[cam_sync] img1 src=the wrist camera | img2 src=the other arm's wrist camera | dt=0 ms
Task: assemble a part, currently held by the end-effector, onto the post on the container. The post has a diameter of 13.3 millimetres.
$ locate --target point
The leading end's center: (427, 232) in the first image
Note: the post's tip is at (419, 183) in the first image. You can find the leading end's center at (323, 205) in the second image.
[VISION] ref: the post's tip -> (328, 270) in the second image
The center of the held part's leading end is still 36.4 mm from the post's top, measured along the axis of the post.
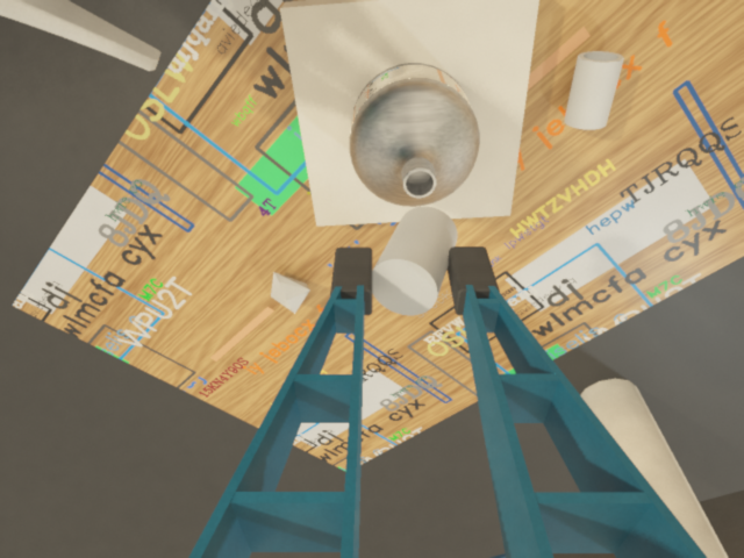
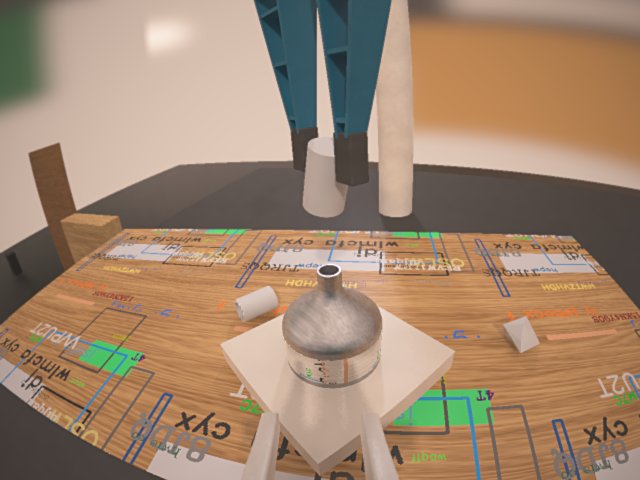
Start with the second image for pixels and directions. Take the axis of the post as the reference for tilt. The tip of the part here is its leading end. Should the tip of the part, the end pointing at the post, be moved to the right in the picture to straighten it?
Yes

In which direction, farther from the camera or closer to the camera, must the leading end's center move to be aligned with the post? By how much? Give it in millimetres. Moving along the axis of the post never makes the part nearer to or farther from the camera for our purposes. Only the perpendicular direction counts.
0.4 mm farther

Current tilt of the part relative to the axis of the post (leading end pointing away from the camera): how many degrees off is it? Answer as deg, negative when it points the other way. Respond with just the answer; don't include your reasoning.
+16

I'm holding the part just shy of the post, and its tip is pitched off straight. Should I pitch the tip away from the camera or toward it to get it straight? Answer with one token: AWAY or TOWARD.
TOWARD

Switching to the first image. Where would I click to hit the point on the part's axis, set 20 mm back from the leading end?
(412, 266)

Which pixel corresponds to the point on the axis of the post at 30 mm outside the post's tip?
(426, 224)

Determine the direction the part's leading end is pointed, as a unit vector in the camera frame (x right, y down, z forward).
[0.32, -0.58, 0.75]

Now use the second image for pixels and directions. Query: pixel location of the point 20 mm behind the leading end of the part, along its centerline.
(328, 168)

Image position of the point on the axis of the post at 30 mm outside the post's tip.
(325, 217)

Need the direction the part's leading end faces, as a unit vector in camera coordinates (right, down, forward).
[-0.10, 0.75, 0.66]

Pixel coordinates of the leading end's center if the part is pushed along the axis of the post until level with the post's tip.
(327, 270)

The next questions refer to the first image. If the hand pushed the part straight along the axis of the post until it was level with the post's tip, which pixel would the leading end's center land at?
(419, 181)

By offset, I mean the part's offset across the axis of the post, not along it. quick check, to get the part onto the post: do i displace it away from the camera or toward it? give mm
away from the camera, 0.8 mm

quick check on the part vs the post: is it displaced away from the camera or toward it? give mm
toward the camera, 0.8 mm
